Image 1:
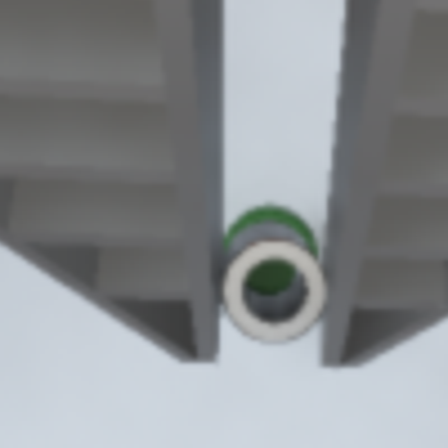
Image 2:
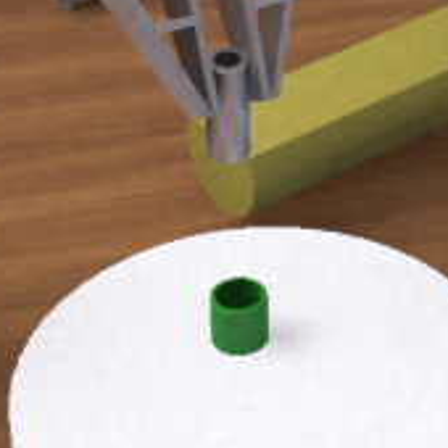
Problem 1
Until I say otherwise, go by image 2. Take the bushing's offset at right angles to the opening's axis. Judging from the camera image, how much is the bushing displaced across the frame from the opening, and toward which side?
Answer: 1.0 mm toward the left
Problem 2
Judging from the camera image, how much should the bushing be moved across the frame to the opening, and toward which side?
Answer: 1.0 mm toward the right
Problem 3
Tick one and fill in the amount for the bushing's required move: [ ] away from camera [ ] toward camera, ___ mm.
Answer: Toward camera, 2.6 mm
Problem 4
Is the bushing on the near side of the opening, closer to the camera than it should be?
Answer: No
